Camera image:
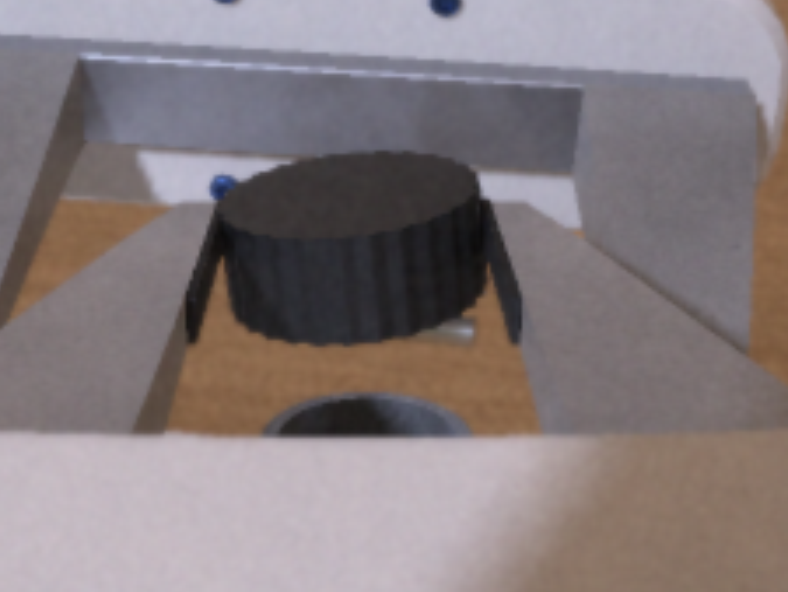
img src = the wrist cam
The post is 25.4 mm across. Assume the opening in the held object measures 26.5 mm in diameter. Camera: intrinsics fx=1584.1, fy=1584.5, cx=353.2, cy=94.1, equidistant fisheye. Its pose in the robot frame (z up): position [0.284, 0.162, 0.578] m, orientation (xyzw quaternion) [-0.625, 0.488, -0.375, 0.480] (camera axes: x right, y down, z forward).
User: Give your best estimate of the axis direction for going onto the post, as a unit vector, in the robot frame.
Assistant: [0.00, 0.00, -1.00]
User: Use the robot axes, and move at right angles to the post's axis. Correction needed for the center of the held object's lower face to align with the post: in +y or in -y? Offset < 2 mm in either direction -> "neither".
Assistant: -y
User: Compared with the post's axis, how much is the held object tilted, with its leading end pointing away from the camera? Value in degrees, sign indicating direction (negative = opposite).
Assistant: 0
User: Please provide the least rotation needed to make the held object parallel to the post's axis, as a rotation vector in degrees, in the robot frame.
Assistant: [6, 2, 0]
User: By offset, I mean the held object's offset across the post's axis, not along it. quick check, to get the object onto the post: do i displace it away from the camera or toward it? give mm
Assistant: toward the camera, 12.7 mm
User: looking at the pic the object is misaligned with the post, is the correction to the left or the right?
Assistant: to the right
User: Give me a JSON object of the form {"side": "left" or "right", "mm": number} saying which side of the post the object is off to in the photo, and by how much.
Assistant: {"side": "left", "mm": 1.1}
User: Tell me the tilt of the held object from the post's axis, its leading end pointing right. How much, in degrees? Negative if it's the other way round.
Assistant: 6
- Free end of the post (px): (367, 436)
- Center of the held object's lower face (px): (358, 292)
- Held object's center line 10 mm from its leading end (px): (350, 214)
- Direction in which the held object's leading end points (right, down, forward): [0.10, 0.96, 0.26]
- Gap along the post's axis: 13.2 mm
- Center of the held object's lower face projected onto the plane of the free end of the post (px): (358, 390)
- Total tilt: 6°
